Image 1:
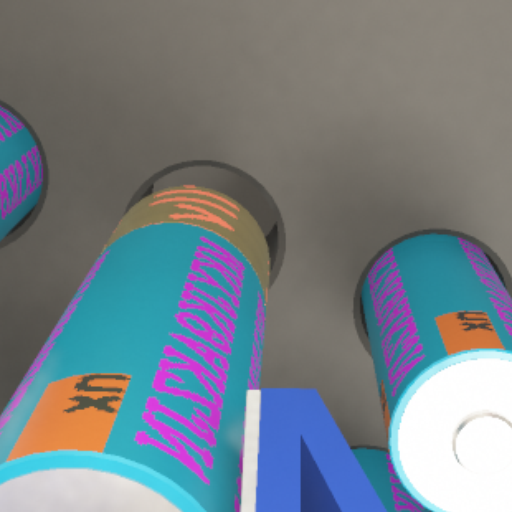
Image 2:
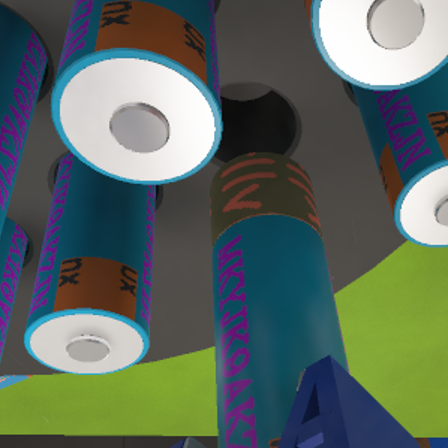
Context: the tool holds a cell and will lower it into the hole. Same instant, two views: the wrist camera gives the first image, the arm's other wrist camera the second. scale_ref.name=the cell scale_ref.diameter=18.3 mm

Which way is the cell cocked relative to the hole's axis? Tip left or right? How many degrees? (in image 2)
0°

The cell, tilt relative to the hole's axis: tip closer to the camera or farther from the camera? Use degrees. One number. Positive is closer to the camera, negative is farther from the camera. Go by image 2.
-1

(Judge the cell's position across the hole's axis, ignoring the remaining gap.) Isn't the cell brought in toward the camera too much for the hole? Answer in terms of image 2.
No
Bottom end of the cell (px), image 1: (189, 263)
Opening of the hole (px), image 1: (202, 241)
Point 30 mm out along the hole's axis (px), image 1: (178, 318)
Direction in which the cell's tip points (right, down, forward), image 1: [0.00, -0.24, 0.97]
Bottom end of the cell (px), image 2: (262, 192)
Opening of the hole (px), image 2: (247, 130)
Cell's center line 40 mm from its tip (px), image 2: (283, 377)
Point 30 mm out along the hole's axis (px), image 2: (259, 237)
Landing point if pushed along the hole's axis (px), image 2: (255, 136)
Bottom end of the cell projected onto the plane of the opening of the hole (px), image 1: (202, 226)
